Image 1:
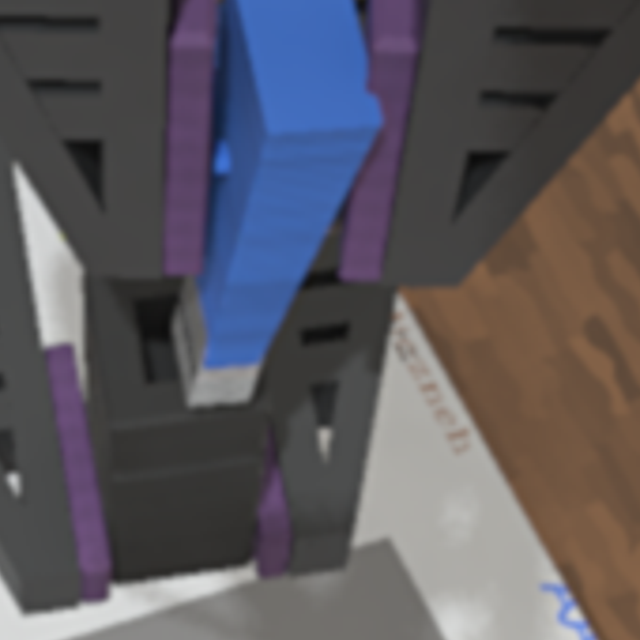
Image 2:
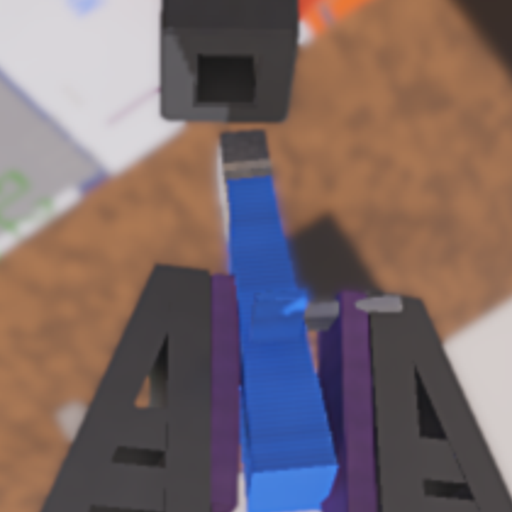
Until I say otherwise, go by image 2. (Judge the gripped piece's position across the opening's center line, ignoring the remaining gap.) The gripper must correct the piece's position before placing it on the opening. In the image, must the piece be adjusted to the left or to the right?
To the left

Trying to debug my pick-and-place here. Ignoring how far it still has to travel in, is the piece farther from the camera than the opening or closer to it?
Farther

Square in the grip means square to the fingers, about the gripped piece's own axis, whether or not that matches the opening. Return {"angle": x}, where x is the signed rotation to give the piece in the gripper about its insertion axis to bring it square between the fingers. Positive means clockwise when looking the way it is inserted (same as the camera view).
{"angle": 13}

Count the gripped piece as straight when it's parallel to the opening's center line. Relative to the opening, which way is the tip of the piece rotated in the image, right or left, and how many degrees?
Left, 7 degrees

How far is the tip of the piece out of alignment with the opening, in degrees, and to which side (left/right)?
7 degrees, left
